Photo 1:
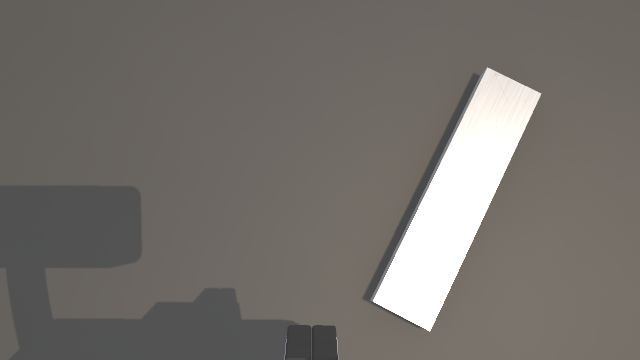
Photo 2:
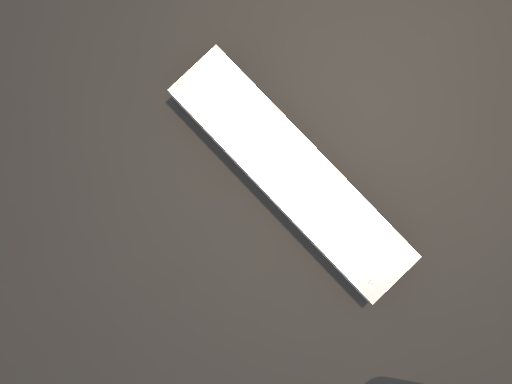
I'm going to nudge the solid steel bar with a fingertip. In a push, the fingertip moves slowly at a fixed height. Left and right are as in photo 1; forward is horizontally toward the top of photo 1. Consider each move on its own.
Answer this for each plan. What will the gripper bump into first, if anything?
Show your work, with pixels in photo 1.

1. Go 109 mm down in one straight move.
Path of the gripper's tip: [311, 350] to [311, 322]
Height above the table: 125 mm to 17 mm
Nothing is in the way.
Answer: Nothing

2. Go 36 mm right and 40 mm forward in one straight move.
Path of the gripper's tip: [311, 350] to [425, 216]
Height above the table: 125 mm to 125 mm
Nothing is in the way.
Answer: Nothing
